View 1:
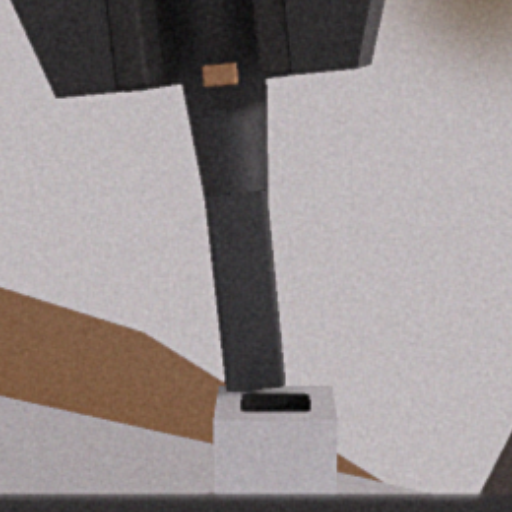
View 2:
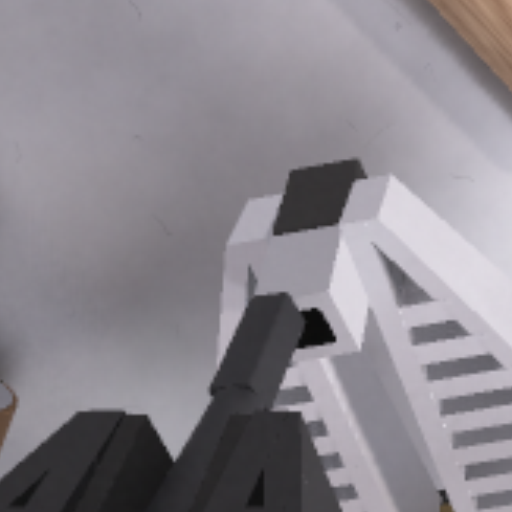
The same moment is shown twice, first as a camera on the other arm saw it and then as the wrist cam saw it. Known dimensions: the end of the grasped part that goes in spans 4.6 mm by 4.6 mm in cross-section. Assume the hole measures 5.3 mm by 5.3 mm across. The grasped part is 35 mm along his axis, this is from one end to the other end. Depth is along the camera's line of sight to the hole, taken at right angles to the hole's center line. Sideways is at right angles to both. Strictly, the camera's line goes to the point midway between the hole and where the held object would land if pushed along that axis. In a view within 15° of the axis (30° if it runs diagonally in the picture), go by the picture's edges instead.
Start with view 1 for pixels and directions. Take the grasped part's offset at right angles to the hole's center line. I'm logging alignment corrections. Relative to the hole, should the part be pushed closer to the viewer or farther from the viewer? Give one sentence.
It should be pushed closer to the viewer.
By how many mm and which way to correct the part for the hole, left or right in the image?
1.5 mm right
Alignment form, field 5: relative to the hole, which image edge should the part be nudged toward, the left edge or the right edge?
Right edge
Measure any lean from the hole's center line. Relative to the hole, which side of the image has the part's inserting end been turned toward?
Right
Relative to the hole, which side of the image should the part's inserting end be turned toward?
Left
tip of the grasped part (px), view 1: (255,382)
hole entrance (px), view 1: (275,402)
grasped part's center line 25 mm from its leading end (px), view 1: (220,45)
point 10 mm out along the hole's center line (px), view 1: (275,270)
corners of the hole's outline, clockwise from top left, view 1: (241,392), (309,392), (311,412), (239,412)
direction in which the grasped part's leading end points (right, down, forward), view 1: [0.10, 0.95, 0.31]
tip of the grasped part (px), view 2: (278,309)
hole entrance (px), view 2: (306,328)
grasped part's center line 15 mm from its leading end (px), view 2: (238,404)
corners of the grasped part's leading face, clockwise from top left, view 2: (248,295), (288,290), (307,323), (269,328)
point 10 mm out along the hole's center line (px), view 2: (292,389)
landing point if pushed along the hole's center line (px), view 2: (279,306)
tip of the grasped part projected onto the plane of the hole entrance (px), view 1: (256,389)
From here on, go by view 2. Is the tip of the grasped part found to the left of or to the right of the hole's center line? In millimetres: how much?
left, 3.3 mm
